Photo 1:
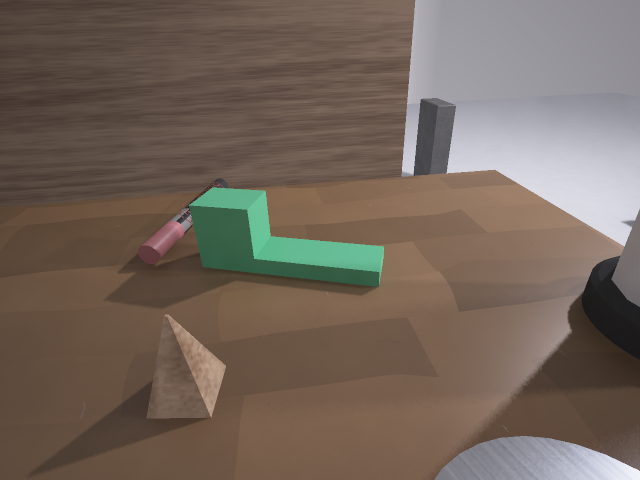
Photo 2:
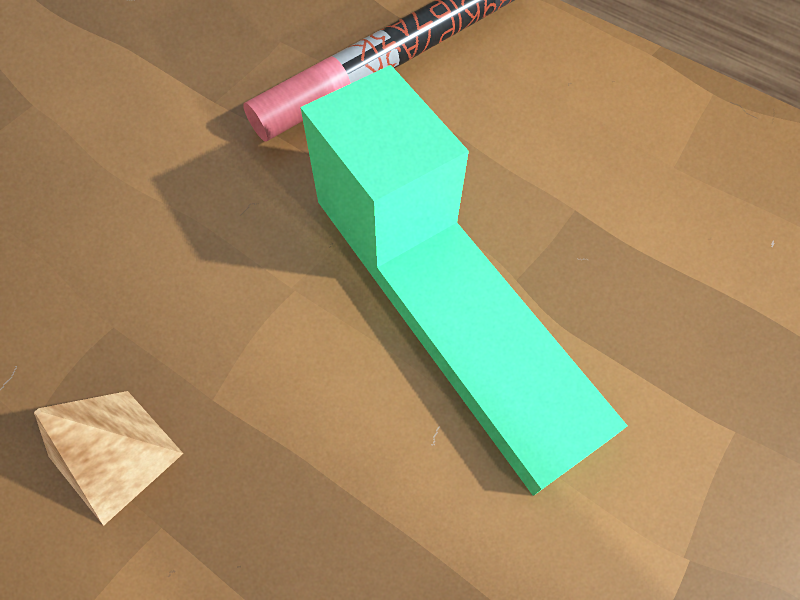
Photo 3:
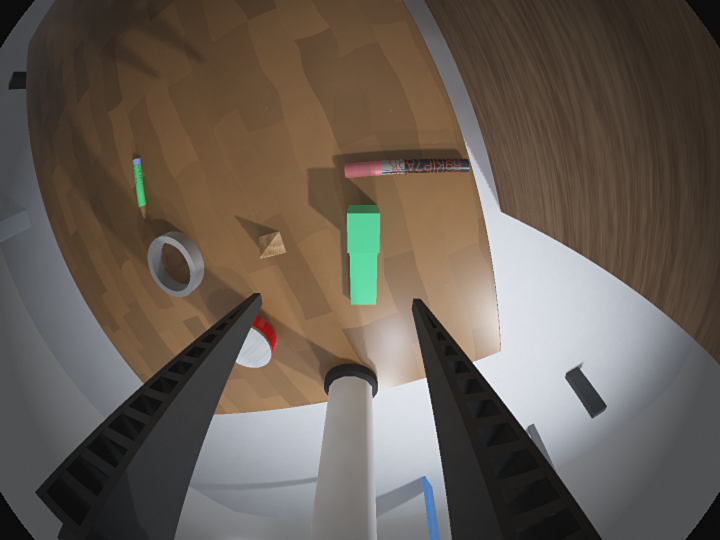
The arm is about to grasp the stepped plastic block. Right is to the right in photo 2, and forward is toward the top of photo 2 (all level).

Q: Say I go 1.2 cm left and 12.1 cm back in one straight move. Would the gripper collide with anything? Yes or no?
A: No
